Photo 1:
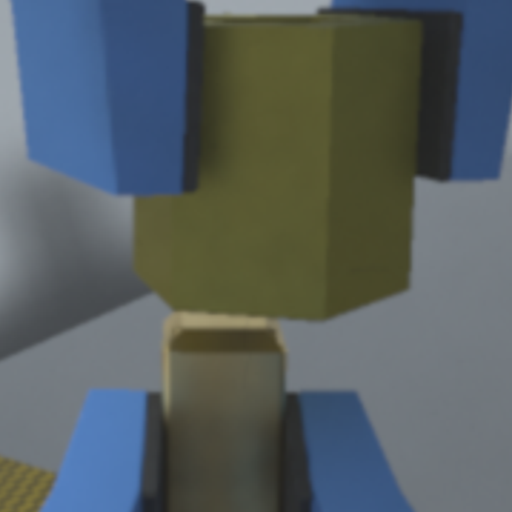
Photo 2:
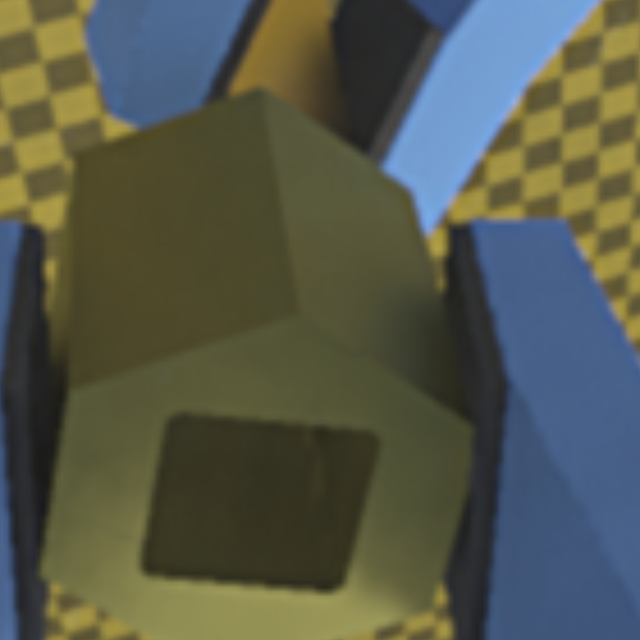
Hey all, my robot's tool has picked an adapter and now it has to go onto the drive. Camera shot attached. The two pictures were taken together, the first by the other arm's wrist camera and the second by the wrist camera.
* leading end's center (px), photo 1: (268, 282)
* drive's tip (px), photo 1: (223, 316)
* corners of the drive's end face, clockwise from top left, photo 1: (174, 303), (269, 304), (276, 330), (172, 330)
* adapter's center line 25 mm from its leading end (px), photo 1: (272, 37)
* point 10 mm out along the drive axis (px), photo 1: (223, 223)
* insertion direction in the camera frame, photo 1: [0.00, 0.99, 0.17]
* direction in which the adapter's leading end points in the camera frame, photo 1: [0.00, 0.98, 0.20]
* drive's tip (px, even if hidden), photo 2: (265, 256)
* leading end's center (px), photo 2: (227, 251)
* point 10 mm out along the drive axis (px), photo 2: (275, 341)
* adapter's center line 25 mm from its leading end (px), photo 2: (255, 485)
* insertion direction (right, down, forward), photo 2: [-0.01, -0.46, 0.89]
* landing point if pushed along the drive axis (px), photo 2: (224, 217)
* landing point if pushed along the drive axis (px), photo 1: (267, 321)
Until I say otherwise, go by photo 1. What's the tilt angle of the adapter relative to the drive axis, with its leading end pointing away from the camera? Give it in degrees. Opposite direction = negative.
2
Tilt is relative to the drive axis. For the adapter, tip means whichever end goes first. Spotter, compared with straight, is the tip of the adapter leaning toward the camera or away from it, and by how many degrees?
Away from the camera, 2°
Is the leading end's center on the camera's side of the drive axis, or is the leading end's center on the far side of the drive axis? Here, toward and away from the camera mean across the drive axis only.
camera's side
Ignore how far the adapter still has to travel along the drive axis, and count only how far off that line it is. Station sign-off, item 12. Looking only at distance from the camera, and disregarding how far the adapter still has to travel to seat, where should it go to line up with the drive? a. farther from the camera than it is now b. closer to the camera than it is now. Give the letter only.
a
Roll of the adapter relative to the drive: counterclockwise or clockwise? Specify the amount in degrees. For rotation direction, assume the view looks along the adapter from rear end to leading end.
counterclockwise, 17°
